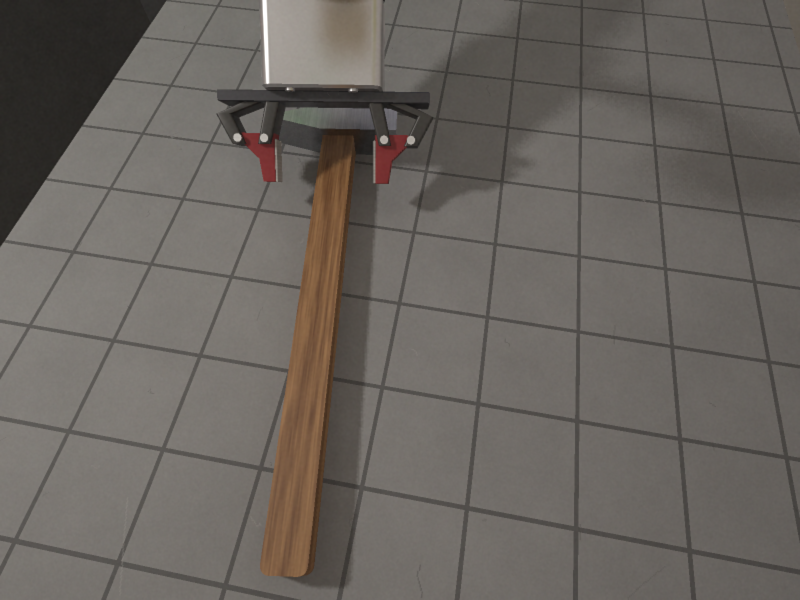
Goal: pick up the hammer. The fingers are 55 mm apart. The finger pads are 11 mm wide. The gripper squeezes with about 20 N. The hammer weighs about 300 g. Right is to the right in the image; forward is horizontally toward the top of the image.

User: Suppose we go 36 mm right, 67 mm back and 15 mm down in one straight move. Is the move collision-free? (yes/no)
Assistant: no
